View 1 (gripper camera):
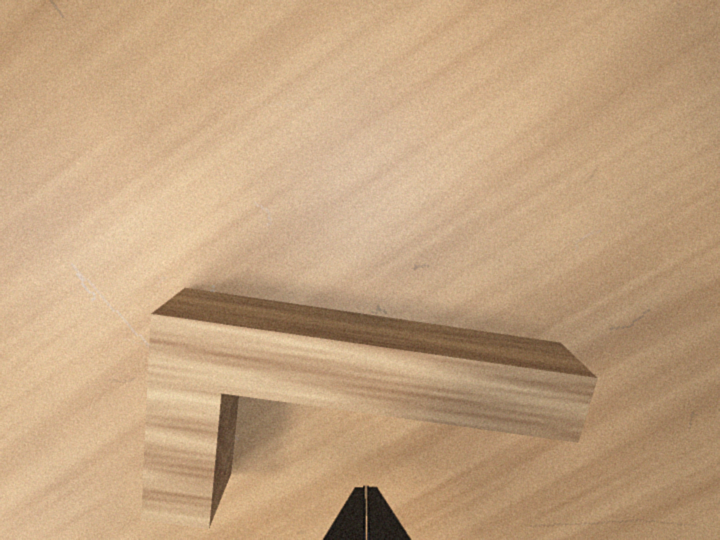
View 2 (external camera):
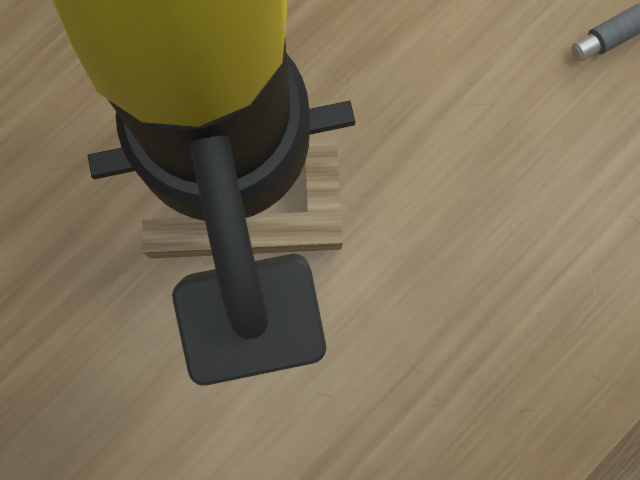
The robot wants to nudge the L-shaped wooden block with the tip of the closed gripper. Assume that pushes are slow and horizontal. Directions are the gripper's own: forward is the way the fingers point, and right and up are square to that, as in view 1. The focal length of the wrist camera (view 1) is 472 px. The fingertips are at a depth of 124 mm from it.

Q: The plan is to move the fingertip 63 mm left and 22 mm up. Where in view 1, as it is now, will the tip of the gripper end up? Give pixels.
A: (113, 425)

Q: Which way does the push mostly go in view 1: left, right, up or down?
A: left

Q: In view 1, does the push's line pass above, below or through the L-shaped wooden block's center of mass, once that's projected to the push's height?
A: Below it

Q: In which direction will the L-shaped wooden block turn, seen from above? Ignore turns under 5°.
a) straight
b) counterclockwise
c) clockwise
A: c
